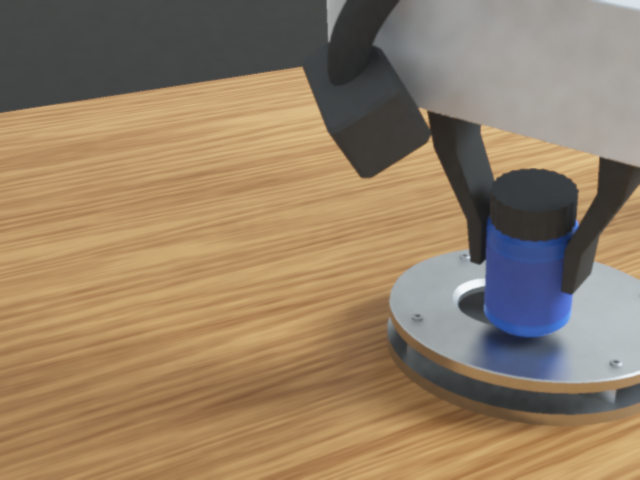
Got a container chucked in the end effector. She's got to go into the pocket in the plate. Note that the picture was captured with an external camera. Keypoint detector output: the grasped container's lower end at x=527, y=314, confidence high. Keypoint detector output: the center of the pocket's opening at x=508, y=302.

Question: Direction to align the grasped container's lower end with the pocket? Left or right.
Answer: left
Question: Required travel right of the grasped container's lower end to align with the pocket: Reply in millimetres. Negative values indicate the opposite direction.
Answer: -7.5
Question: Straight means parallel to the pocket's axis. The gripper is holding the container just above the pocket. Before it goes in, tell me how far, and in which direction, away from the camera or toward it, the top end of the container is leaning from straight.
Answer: 9 degrees, toward the camera
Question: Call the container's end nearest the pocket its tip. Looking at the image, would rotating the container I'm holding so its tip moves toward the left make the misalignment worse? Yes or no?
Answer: No
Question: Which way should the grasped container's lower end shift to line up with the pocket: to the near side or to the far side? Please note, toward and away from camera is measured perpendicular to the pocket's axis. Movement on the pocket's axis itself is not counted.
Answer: far side
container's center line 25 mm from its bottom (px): x=530, y=258
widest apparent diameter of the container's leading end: 76 px
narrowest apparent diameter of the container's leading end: 44 px
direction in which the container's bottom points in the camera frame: [0.04, 0.84, 0.54]
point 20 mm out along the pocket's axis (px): x=514, y=255
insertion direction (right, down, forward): [-0.05, 0.91, 0.41]
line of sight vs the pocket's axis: 64°
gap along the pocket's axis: 4.5 mm
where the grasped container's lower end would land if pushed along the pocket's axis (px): x=525, y=325
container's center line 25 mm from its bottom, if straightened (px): x=534, y=253
